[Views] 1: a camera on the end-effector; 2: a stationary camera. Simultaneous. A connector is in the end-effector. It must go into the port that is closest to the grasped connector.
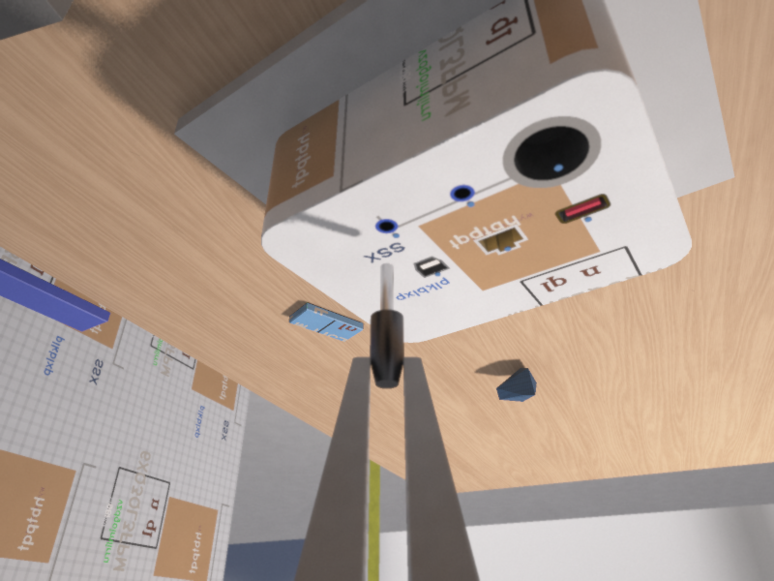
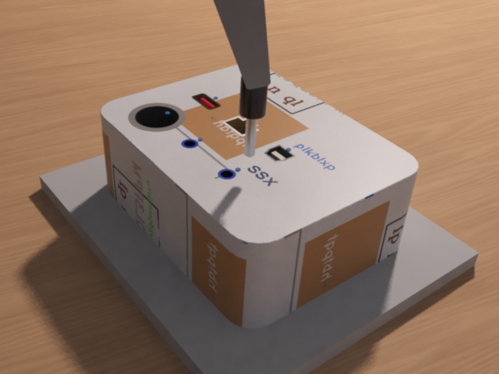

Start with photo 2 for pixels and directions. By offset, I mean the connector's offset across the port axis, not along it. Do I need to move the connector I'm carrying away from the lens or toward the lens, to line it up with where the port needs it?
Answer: I need to move it toward the lens.

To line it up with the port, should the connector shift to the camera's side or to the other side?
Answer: the camera's side

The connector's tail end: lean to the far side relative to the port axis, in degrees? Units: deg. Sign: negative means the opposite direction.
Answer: 0

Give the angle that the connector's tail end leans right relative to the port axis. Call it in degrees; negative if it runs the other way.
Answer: 0
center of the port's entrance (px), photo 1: (386, 226)
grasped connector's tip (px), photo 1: (387, 265)
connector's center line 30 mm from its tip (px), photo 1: (387, 356)
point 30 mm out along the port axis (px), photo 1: (386, 313)
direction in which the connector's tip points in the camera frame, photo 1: [0.00, -0.85, 0.53]
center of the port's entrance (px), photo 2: (226, 174)
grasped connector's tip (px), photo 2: (249, 155)
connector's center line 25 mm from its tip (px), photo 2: (253, 94)
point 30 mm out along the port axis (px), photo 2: (229, 103)
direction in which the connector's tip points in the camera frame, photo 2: [-0.06, 0.81, 0.59]
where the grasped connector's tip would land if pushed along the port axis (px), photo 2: (248, 174)
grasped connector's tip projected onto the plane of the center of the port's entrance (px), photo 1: (387, 242)
